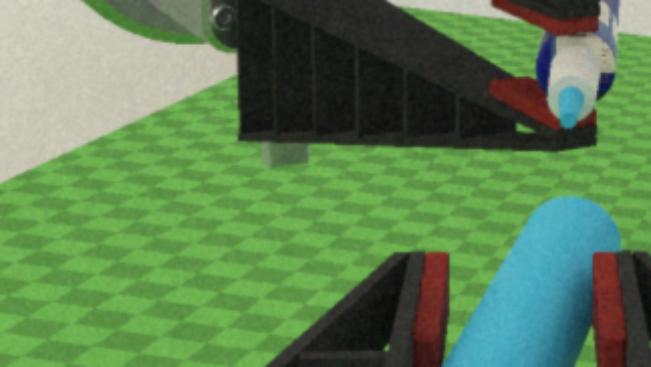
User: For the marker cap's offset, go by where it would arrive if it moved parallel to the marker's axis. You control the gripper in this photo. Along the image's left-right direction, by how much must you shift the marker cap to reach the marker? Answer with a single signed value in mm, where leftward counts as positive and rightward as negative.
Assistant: +2 mm

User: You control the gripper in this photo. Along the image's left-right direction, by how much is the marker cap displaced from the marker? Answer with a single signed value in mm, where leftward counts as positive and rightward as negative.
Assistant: -2 mm

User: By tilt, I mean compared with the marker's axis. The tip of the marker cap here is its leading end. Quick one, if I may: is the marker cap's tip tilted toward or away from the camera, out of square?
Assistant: Toward

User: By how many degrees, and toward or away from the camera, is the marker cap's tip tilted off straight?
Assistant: 2 degrees, toward the camera.

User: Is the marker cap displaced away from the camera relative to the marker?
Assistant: Yes

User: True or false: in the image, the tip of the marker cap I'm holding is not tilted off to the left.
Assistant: True
